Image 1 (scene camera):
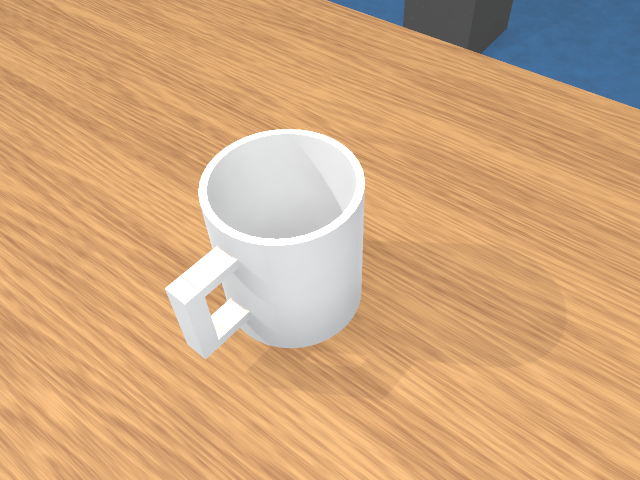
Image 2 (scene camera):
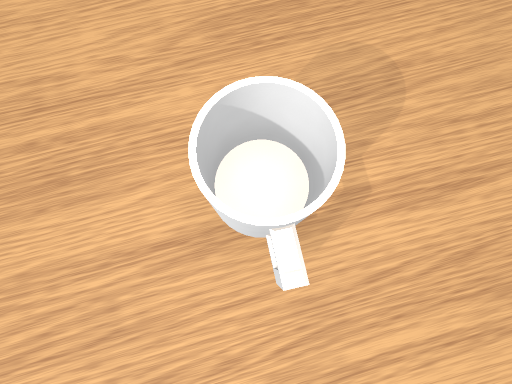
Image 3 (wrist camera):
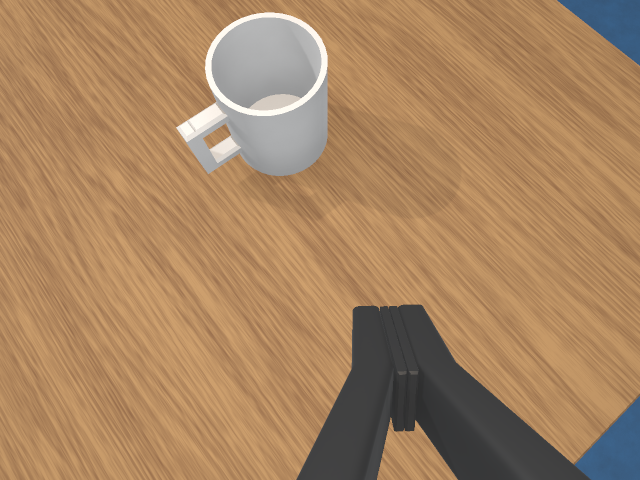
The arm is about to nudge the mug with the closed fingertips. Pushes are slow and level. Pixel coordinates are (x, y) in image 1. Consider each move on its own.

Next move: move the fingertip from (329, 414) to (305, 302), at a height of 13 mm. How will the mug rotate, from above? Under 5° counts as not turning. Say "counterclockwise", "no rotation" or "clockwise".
counterclockwise

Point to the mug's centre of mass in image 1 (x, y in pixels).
(280, 256)

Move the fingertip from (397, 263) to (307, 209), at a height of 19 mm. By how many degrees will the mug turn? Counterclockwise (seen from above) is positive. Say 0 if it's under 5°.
32
